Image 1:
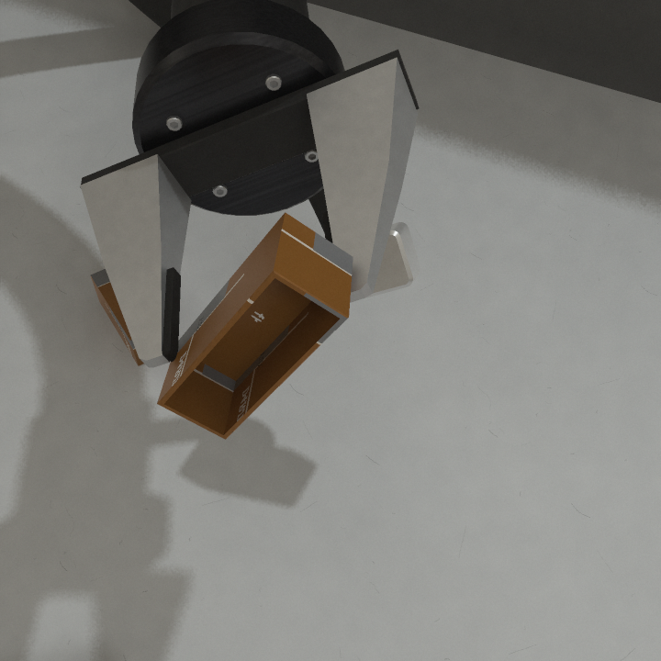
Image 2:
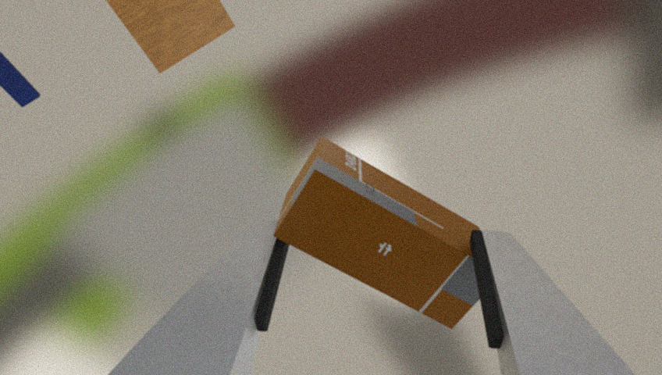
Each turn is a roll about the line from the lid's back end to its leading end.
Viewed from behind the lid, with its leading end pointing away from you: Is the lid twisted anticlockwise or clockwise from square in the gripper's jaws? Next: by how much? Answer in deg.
31° clockwise
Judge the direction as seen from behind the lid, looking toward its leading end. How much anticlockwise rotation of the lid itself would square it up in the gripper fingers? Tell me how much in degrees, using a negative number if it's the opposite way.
31
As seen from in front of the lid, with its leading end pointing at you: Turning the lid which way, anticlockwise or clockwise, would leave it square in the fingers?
Clockwise
